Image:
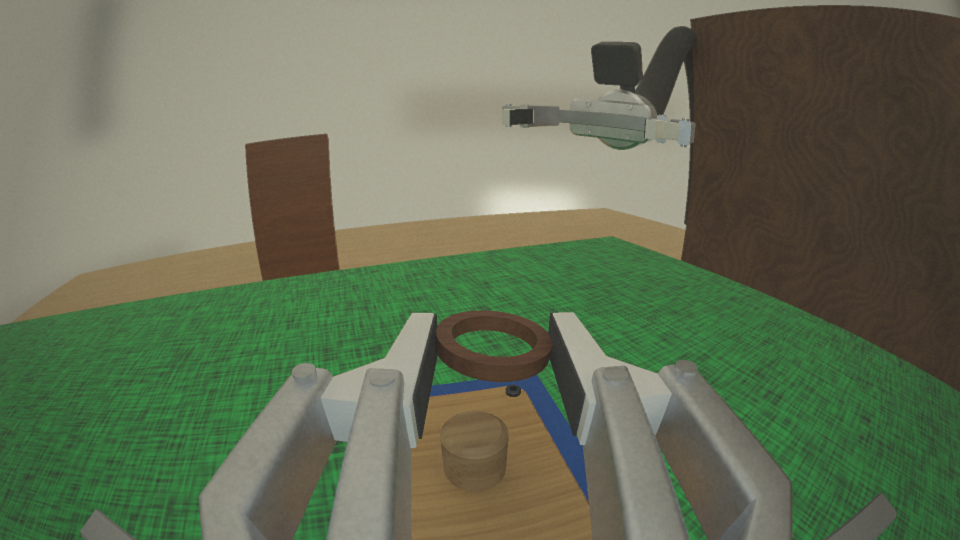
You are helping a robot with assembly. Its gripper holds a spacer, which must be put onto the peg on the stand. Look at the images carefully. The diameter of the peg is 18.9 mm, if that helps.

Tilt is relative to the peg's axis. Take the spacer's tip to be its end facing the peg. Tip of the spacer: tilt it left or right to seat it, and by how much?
Right by 5.5°
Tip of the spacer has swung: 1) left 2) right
1
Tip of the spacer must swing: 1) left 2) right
2
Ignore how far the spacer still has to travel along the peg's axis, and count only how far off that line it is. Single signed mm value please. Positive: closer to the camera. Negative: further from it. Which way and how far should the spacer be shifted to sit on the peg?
6
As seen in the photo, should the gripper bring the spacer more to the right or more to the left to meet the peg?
It should bring it more to the left.
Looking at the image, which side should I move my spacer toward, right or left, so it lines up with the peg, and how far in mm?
Left, 5 mm
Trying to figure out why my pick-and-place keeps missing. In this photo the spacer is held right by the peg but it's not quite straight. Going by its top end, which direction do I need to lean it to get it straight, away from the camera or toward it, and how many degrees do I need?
Toward the camera, 2.6°
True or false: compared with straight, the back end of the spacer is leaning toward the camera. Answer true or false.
false
